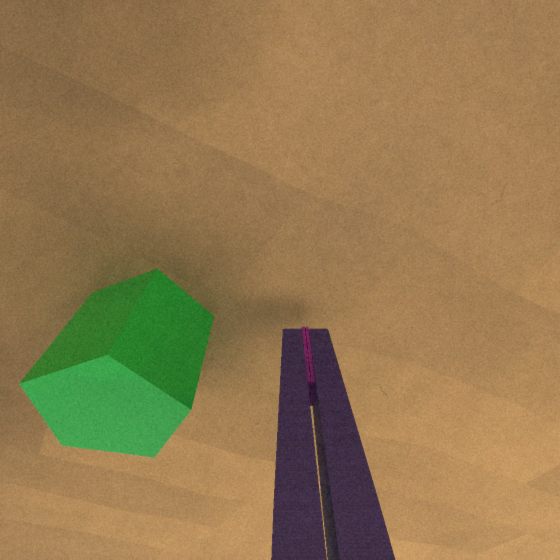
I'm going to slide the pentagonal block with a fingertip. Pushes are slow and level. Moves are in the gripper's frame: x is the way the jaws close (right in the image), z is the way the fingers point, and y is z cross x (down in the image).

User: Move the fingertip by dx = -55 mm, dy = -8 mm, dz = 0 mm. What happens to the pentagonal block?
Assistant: It slides, and turns counterclockwise by about 20° (seen from above).

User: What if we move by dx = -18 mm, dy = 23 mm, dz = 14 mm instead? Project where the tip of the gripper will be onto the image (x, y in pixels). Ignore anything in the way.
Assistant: (257, 356)

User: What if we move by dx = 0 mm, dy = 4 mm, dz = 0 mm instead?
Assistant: (303, 345)

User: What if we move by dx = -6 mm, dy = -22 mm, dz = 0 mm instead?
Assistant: (289, 287)

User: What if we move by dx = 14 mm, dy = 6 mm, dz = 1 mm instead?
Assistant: (341, 348)

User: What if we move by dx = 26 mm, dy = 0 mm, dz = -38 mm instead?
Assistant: (410, 433)

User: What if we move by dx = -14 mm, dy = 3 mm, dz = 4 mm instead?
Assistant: (265, 338)
